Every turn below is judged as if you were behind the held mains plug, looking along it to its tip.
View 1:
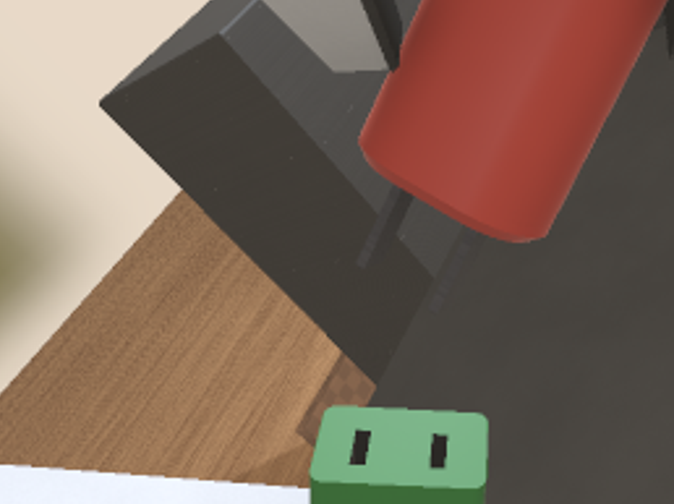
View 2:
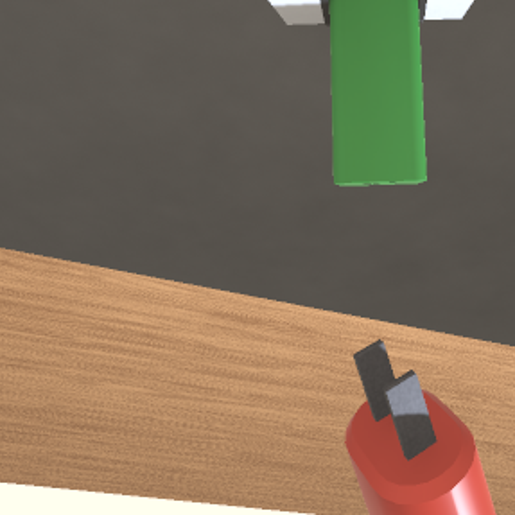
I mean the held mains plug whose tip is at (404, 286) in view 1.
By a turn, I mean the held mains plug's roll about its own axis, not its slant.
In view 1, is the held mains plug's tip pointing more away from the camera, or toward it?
Away
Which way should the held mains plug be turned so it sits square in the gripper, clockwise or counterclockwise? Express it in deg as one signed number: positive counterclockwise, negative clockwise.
19
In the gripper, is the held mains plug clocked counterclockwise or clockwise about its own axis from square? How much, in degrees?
19° clockwise
